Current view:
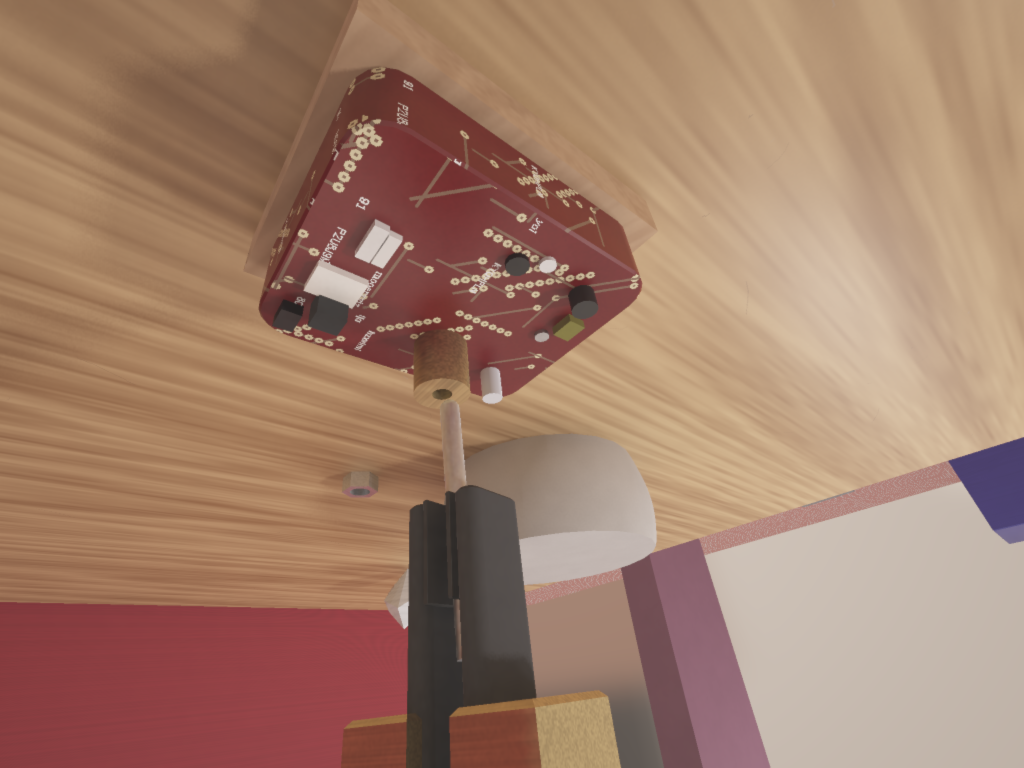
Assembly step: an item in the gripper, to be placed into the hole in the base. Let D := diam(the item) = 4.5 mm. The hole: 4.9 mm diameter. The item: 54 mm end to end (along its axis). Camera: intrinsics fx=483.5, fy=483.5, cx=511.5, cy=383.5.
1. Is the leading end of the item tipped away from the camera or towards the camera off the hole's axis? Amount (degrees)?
away, 1.9 degrees
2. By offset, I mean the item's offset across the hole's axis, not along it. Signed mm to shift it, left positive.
1.6 mm
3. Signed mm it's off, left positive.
-1.6 mm
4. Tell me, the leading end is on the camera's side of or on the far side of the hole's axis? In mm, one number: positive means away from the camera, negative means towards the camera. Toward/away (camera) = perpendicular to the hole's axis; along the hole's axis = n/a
-1.3
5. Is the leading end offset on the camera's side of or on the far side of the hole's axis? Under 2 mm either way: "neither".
neither
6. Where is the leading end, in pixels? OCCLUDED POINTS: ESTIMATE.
[448, 401]
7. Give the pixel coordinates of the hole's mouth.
[442, 394]
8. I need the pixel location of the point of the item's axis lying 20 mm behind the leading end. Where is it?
[455, 478]
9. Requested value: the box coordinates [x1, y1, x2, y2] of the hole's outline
[431, 389, 452, 399]
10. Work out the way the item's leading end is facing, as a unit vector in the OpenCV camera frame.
[-0.14, -0.81, 0.57]
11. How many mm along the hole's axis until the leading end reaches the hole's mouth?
2.7 mm
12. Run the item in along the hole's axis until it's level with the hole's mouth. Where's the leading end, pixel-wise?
[448, 391]
